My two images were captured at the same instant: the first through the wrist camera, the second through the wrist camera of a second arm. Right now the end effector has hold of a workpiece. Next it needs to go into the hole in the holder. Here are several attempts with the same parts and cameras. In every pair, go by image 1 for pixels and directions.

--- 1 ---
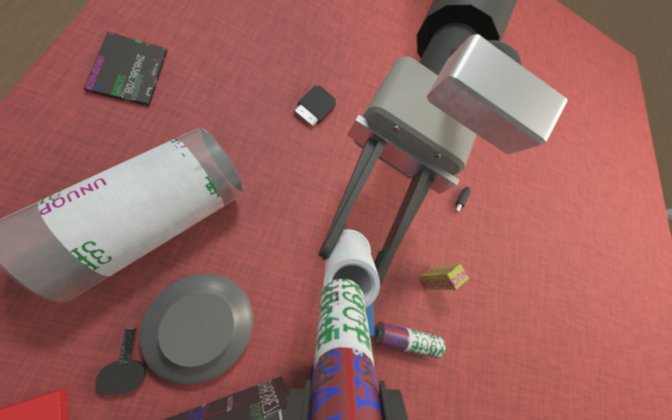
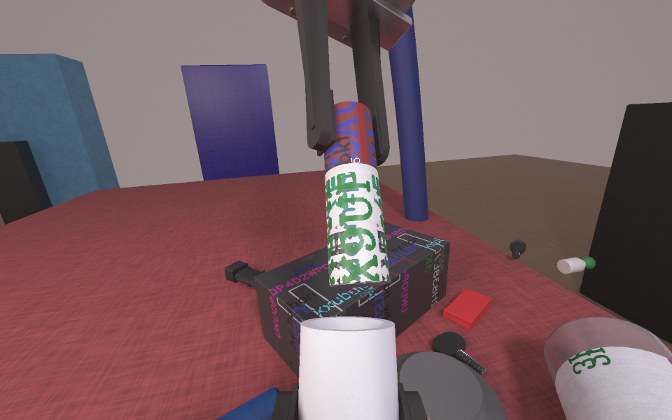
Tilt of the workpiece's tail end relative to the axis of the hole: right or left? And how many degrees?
Left, 1.0°

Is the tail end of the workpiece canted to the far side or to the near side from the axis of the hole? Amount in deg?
Far side, 6.3°

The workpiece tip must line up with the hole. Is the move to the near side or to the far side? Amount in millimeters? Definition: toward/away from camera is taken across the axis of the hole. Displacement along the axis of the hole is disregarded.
0 mm

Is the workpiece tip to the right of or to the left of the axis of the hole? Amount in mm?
Left, 6 mm
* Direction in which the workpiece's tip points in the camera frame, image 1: [0.00, -0.29, 0.96]

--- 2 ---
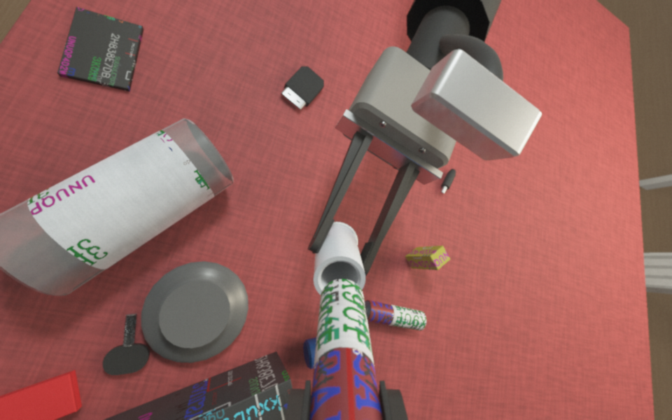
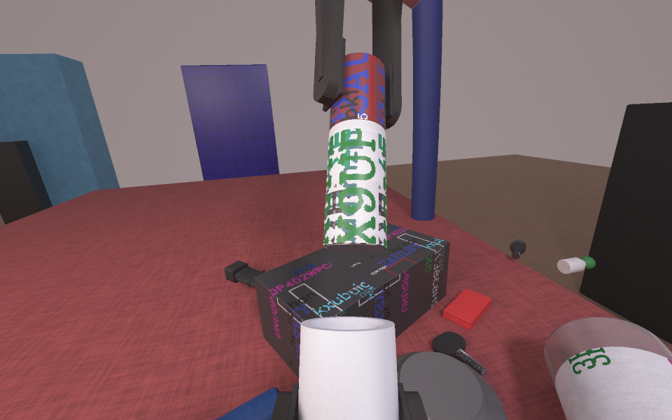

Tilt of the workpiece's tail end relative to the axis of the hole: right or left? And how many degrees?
Left, 2.5°

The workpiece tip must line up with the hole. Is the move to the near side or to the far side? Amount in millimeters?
Far side, 5 mm
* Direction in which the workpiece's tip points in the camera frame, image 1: [0.00, -0.29, 0.96]

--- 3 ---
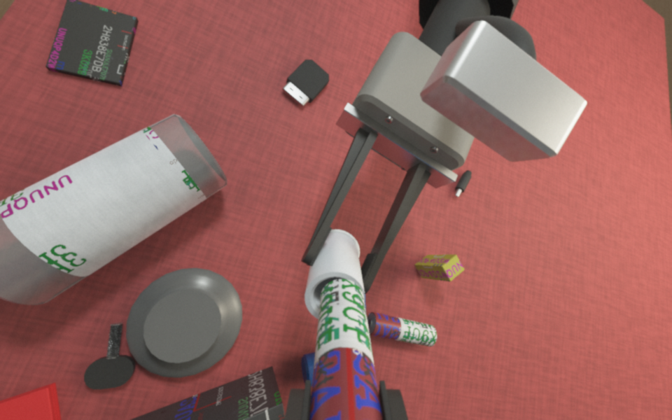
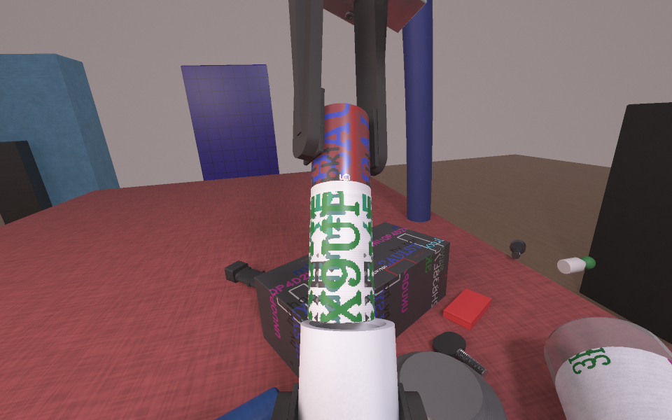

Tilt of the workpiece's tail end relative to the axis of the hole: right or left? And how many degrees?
0.0°

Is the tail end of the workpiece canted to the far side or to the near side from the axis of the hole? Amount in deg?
0.0°

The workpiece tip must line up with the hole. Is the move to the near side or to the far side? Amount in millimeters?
Far side, 2 mm

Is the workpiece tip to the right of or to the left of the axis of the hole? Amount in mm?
Right, 4 mm
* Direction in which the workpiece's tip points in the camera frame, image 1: [0.00, -0.29, 0.96]

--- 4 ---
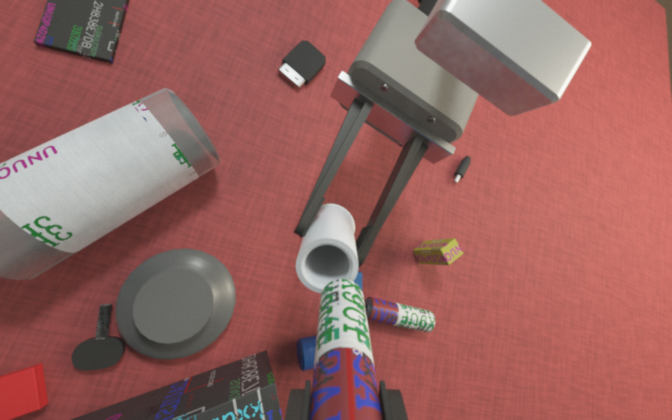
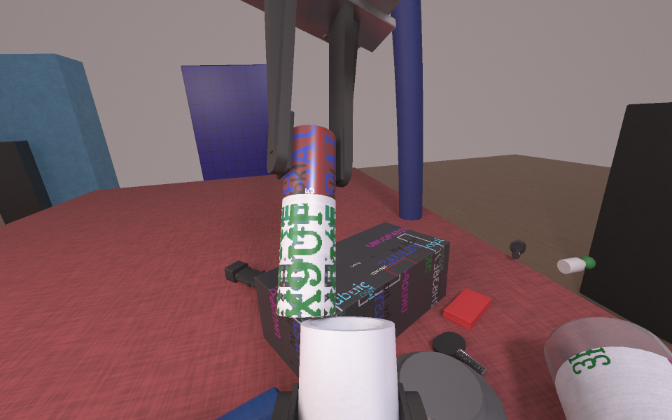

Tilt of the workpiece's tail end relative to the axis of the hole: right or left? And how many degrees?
0.0°

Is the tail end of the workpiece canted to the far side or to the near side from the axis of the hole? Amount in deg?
0.0°

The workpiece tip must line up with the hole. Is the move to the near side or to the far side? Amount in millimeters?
Near side, 16 mm

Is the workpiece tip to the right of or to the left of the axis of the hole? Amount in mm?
Right, 7 mm
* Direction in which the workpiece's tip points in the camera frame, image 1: [0.00, -0.29, 0.96]
